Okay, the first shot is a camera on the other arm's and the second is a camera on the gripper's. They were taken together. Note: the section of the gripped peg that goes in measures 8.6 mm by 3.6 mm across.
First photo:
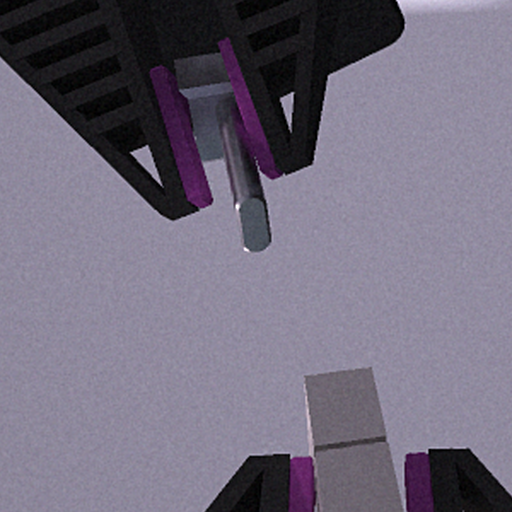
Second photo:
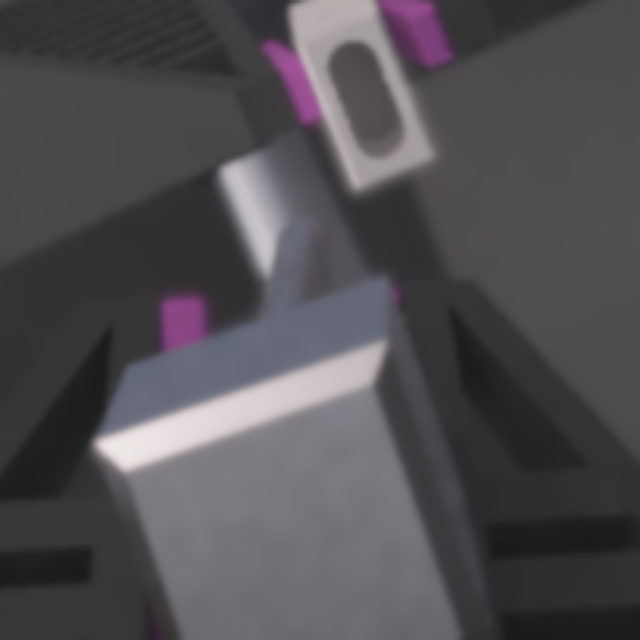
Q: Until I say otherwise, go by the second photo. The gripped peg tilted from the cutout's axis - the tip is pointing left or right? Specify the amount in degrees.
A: Right, 4°

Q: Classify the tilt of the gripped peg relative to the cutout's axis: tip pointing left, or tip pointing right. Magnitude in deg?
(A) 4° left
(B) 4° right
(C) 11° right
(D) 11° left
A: B

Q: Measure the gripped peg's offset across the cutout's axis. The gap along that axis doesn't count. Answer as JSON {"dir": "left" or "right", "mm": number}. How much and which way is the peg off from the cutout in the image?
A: {"dir": "left", "mm": 4.1}

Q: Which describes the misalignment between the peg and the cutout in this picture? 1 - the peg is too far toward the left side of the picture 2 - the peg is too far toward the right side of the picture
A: 1

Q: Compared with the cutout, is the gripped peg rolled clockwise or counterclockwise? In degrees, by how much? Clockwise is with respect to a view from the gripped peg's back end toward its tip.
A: Clockwise, 3°

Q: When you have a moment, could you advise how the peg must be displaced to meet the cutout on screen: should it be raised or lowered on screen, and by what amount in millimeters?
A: Raised, 6.9 mm

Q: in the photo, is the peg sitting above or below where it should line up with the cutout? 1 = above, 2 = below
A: 2

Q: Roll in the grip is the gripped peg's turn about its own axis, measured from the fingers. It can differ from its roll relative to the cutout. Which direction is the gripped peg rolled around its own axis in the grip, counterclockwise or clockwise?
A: Counterclockwise

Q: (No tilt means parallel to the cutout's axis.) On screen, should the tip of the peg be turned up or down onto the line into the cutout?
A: down

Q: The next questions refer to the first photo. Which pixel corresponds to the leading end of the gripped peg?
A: (254, 225)

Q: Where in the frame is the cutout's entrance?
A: (339, 409)

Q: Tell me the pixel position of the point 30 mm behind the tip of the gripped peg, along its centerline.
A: (225, 95)

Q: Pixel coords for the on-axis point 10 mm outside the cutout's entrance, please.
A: (326, 335)

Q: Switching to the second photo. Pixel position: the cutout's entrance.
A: (366, 99)

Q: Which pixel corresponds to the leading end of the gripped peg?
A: (321, 289)

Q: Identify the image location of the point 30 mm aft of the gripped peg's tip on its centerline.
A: (295, 522)

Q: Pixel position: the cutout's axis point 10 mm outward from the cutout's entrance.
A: (376, 124)

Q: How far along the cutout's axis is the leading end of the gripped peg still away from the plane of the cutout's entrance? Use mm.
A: 23.8 mm

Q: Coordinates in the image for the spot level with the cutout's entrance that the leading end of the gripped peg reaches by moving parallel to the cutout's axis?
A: (309, 198)

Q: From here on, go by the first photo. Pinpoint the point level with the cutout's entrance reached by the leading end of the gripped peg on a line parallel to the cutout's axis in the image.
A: (269, 383)
